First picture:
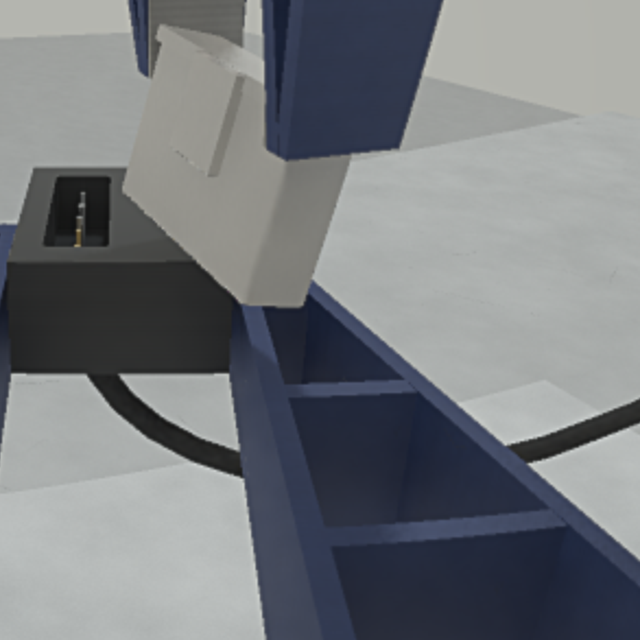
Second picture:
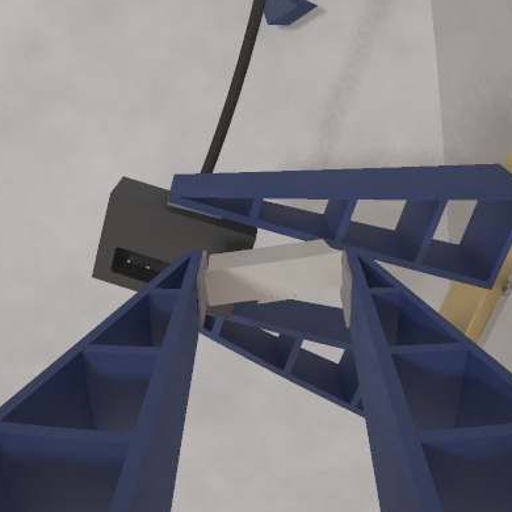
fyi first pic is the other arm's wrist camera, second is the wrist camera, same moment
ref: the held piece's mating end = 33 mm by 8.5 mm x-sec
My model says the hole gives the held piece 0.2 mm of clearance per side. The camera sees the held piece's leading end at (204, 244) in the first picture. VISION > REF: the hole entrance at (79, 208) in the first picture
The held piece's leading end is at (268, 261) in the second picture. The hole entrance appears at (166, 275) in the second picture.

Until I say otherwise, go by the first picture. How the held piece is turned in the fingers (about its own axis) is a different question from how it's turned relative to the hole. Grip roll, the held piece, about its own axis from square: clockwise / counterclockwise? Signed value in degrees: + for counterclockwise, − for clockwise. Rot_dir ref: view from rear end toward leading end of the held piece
7

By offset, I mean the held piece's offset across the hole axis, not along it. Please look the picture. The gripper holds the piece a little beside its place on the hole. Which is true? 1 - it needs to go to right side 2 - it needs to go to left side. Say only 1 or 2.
2

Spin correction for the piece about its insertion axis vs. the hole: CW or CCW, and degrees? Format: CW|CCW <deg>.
CW 24

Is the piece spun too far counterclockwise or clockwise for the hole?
Counterclockwise

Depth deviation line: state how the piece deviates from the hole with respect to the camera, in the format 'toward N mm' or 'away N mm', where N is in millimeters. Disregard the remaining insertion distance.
toward 26.9 mm

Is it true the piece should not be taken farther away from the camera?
No
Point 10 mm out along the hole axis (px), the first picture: (79, 141)
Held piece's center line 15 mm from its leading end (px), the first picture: (239, 128)
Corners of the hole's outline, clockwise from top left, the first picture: (56, 176), (111, 176), (108, 247), (41, 246)
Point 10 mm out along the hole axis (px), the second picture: (160, 291)
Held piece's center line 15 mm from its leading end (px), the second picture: (272, 273)
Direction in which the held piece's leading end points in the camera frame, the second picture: [-0.08, -0.05, 1.00]
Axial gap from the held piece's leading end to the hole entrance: 4.1 mm
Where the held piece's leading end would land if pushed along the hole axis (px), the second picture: (268, 255)
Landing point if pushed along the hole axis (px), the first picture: (203, 276)
